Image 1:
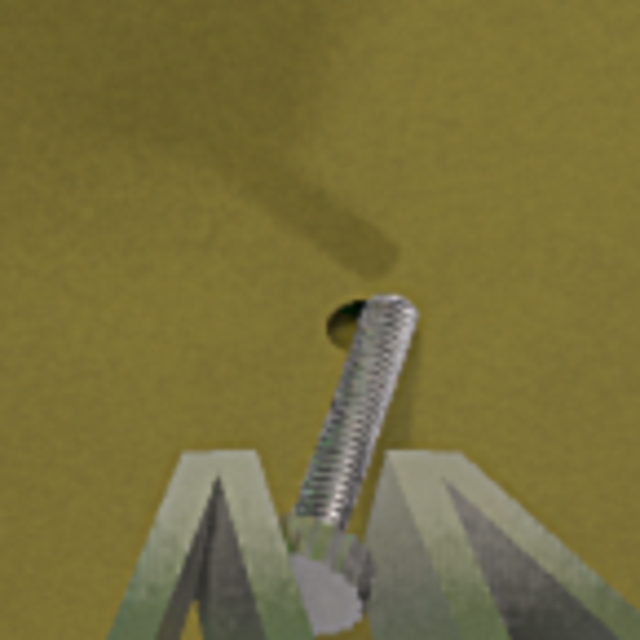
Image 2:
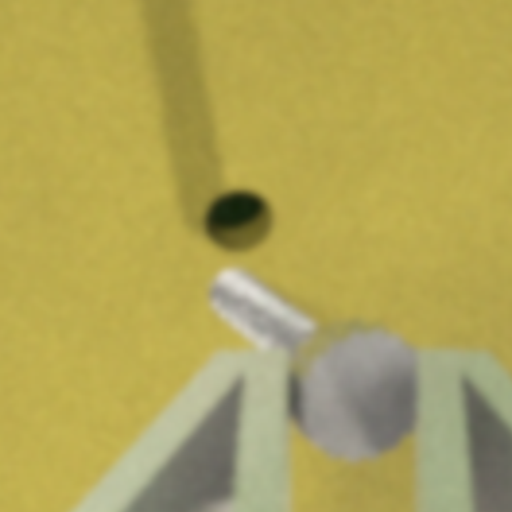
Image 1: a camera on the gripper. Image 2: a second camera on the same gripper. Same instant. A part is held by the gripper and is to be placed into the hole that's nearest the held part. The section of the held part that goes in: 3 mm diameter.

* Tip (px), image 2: (231, 292)
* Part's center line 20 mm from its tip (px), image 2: (363, 395)
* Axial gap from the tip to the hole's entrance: 2.4 mm
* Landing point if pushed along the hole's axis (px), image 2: (227, 274)
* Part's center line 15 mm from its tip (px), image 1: (321, 516)
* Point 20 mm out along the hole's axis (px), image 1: (371, 581)
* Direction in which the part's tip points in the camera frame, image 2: [-0.39, -0.06, 0.92]
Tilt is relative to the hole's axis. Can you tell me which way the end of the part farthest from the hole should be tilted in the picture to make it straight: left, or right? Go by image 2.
Left
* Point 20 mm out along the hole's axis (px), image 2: (282, 382)
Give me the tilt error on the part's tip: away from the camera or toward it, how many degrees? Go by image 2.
Away from the camera, 7°
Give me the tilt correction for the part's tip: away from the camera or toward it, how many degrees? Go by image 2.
Toward the camera, 7°
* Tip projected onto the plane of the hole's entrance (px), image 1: (390, 282)
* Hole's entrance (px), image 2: (239, 221)
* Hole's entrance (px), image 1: (363, 327)
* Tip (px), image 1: (391, 310)
